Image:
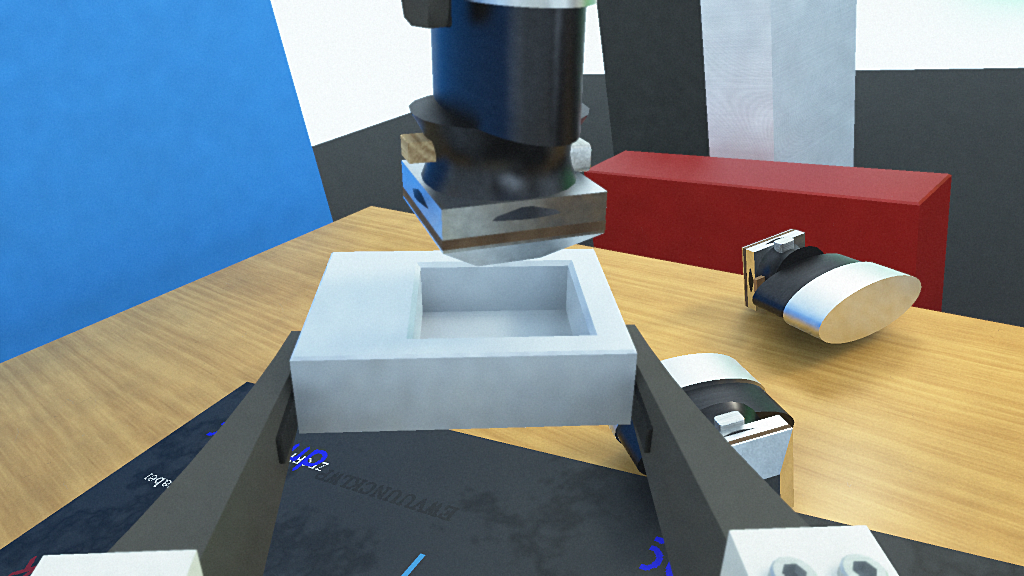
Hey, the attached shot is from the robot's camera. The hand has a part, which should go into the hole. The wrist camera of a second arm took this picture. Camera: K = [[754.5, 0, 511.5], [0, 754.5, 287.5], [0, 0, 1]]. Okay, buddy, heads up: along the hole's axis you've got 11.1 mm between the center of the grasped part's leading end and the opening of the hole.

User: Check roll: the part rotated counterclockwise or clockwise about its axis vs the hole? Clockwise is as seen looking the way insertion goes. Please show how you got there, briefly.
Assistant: Across its leading end, its midline runs from (467, 253) to (528, 245)
Matched to the hole, that would run from (466, 250) to (530, 249)
So it's rolled about 16° counterclockwise
Answer: Counterclockwise
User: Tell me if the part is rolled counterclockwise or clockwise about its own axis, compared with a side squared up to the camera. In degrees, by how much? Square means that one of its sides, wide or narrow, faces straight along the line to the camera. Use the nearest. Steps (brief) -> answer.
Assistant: Across its leading end, its midline runs from (467, 253) to (528, 245)
Square to the camera, that would run from (466, 249) to (530, 249)
So it's rolled about 19° counterclockwise
Answer: Counterclockwise, 19°
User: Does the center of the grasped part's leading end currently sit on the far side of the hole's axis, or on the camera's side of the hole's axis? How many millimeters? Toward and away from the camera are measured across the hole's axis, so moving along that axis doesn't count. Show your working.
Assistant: Leading end at (498, 249), hole at (498, 295)
Gap along the axis ≈ 11.1 mm
Pushed straight in, it lands at (498, 300)
Its miss has a component of 5.1 px towards the camera
Scale that way ≈ 2.17 px/mm
Offset = 5.1 / 2.17 = 2.4 mm
Answer: Camera's side, 2.4 mm
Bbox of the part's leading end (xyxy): [458, 234, 540, 266]
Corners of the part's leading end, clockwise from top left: (458, 242), (517, 234), (540, 257), (477, 266)
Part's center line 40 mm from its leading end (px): (498, 36)
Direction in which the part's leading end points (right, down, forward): [-0.01, 0.90, 0.44]
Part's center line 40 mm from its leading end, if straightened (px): (499, 36)
